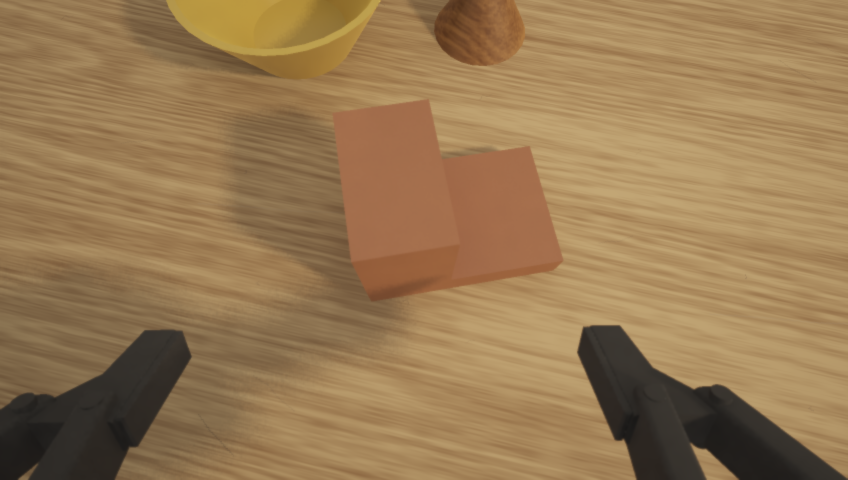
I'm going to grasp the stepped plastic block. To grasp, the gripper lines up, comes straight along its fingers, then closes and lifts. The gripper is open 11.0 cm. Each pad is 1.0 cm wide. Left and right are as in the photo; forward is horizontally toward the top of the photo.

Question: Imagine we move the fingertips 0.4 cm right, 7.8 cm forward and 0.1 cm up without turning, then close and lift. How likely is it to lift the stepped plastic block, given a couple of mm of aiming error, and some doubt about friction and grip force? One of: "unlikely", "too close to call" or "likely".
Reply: too close to call
